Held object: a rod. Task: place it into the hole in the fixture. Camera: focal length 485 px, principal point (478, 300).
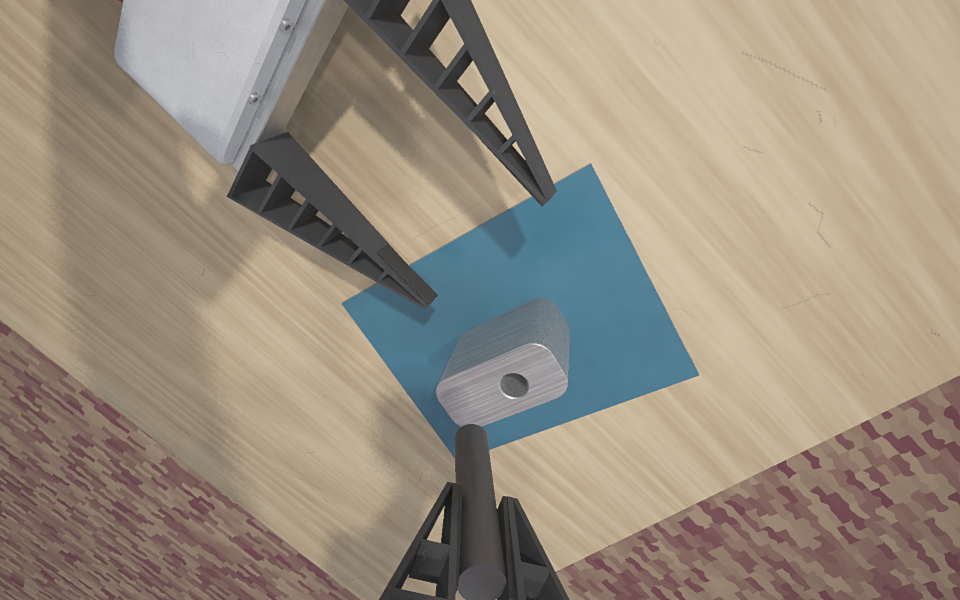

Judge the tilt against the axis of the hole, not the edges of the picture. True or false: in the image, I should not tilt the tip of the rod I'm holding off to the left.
True
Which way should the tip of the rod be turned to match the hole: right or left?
Right
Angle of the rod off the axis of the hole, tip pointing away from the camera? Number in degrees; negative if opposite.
10.6
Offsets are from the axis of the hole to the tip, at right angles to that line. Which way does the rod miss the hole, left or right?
left
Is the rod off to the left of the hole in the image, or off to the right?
It's off to the left.
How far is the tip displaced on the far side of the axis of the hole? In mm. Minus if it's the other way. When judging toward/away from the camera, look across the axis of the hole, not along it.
-2.2
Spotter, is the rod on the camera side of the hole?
Yes
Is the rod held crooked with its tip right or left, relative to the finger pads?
Left
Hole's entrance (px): (514, 386)
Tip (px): (471, 438)
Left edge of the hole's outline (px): (499, 382)
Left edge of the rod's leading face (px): (455, 435)
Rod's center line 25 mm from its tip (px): (474, 481)
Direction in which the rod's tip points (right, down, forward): [-0.06, -0.29, 0.96]
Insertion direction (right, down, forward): [0.19, -0.41, 0.89]
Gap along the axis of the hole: 42.8 mm
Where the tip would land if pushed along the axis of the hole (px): (490, 375)
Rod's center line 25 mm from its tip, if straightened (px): (455, 488)
